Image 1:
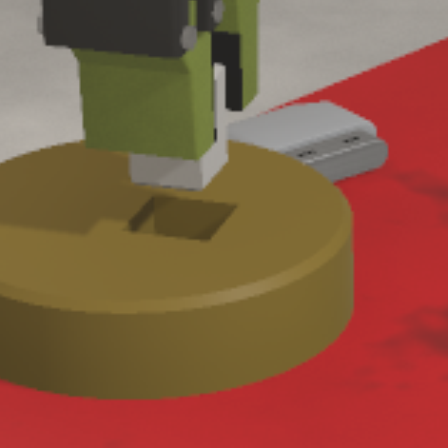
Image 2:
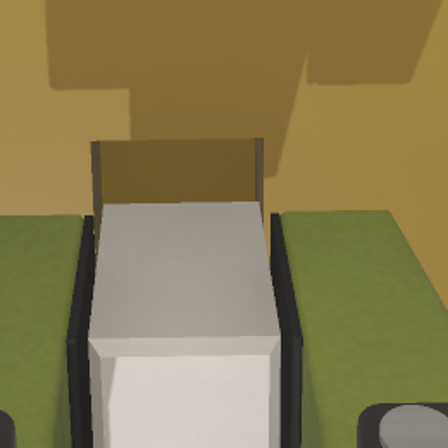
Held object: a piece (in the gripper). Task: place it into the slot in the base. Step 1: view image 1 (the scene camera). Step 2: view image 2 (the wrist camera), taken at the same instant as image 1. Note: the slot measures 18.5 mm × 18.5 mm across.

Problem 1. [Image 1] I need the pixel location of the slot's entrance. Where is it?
(180, 217)
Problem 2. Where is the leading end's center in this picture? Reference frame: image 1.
(179, 175)
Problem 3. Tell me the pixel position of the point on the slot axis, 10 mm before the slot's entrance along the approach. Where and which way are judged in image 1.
(179, 171)
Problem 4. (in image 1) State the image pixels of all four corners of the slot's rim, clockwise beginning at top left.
(153, 194), (239, 204), (208, 241), (121, 230)
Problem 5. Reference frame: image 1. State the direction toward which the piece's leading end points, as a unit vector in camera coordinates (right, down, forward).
[0.03, 0.96, 0.28]
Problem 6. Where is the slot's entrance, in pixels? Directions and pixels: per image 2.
(178, 216)
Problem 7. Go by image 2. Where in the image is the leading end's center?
(182, 265)
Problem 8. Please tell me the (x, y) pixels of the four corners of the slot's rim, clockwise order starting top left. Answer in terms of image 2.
(90, 140), (263, 138), (263, 288), (97, 291)
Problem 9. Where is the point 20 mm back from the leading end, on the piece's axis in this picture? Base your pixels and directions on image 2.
(185, 406)
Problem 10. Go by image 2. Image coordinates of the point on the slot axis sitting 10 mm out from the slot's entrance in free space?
(179, 270)
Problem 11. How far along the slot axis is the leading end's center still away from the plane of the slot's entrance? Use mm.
9 mm
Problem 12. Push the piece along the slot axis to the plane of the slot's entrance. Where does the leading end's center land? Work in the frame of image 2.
(181, 216)
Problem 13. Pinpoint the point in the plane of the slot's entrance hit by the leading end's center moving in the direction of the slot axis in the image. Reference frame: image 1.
(181, 217)
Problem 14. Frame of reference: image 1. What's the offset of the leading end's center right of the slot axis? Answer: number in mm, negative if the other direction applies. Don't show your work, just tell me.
0
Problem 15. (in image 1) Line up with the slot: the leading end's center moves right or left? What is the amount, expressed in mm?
0 mm
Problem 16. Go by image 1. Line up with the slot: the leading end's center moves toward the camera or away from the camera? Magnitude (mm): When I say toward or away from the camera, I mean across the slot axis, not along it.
0 mm
